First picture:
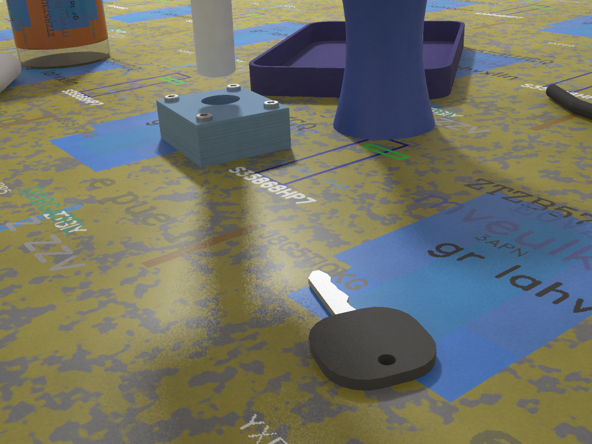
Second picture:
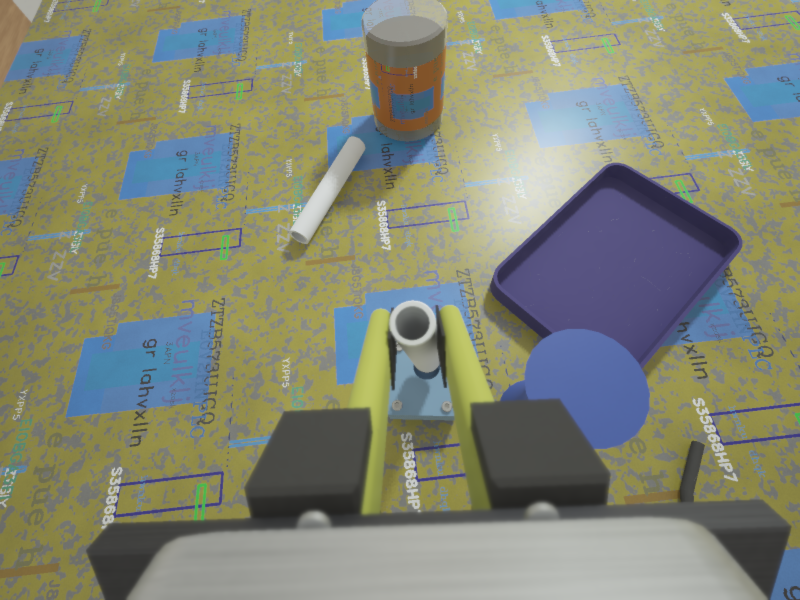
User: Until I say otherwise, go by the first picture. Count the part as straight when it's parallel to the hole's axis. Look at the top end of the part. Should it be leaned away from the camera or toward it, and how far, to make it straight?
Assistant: Away from the camera, 10 degrees

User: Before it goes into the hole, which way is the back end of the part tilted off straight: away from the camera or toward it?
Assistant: The back end is tilted 10° toward the camera.

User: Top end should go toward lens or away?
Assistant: away

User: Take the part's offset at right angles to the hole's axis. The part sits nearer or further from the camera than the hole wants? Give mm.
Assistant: Further, 1.2 mm.

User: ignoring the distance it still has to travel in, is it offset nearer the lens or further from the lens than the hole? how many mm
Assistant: further from the lens, 1.2 mm
